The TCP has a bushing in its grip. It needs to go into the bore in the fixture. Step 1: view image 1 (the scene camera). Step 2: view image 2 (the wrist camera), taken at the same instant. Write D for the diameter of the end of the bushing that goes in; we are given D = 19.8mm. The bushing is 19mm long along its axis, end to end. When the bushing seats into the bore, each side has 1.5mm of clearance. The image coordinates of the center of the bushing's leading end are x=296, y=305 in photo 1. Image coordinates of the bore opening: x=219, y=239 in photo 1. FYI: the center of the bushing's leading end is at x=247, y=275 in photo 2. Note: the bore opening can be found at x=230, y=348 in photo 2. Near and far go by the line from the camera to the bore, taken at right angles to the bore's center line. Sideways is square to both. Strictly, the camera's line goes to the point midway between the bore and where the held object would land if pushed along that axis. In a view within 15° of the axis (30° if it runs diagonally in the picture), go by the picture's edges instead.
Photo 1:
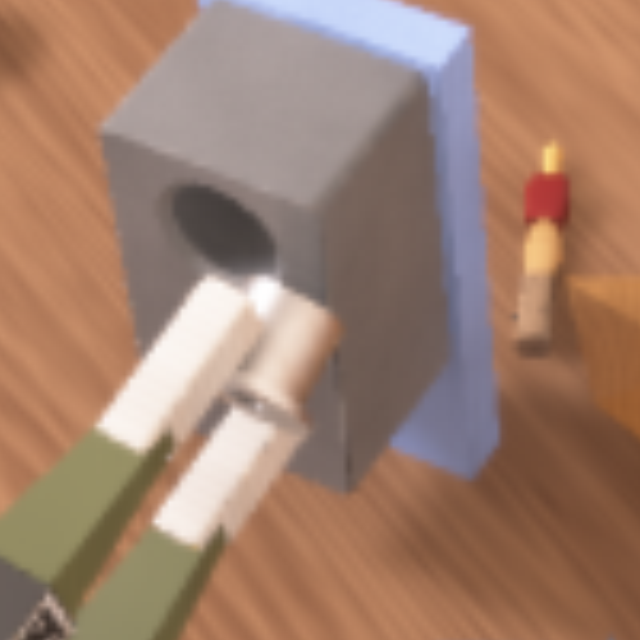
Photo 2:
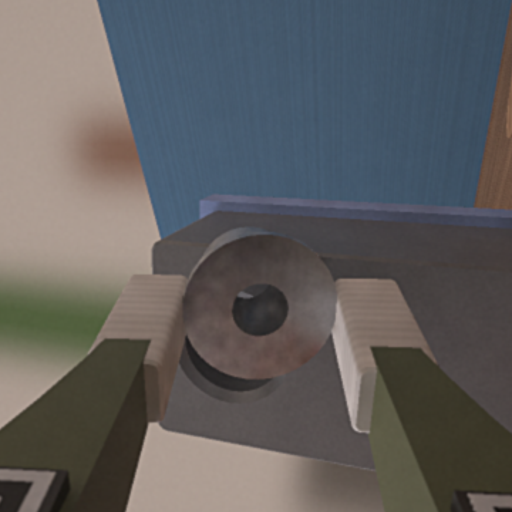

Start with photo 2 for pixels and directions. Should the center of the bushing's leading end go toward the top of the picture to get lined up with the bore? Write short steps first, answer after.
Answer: Leading end at x=247, y=275, bore at x=230, y=348
Gap along the axis ≈ 3.9 mm
Pushed straight in, it lands at x=252, y=270
Its miss has a component of 80.4 px toward the top of the picture
Scale that way ≈ 4.43 px/mm
Offset = 80.4 / 4.43 = 18.1 mm
Answer: no
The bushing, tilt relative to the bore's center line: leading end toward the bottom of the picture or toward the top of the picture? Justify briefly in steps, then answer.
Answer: Leading end at x=247, y=275
10 mm back along its center line: x=253, y=292
If it were straight, that would be at x=232, y=289
The difference has a component of 1.8 px toward the bottom of the picture
At about 5.12 px/mm, that's 1.8 / 5.12 = 0.4 mm
Its rear end leans asin(0.4 / 10) = 2° that way, so its leading end points toward the top of the picture
Answer: up
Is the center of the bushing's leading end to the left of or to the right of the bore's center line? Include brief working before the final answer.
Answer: Leading end at x=247, y=275, bore at x=230, y=348
Gap along the axis ≈ 3.9 mm
Pushed straight in, it lands at x=252, y=270
Its miss has a component of 20.7 px to the right
Scale that way ≈ 4.54 px/mm
Offset = 20.7 / 4.54 = 4.6 mm
Answer: right
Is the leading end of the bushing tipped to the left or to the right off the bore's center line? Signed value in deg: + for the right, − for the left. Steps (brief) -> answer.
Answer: Leading end at x=247, y=275
10 mm back along its center line: x=253, y=292
If it were straight, that would be at x=232, y=289
The difference has a component of 20.1 px to the right
At about 5.19 px/mm, that's 20.1 / 5.19 = 3.9 mm
Its rear end leans asin(3.9 / 10) = 23° that way, so its leading end points to the left
Answer: -23
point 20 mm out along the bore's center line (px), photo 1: x=158, y=313
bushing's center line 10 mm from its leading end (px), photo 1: x=269, y=353
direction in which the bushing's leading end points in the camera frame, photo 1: [0.46, -0.84, 0.28]
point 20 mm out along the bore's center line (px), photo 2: x=198, y=386
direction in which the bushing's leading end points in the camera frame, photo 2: [-0.04, -0.37, 0.93]
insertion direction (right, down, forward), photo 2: [0.35, -0.32, 0.88]
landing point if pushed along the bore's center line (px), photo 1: x=307, y=290
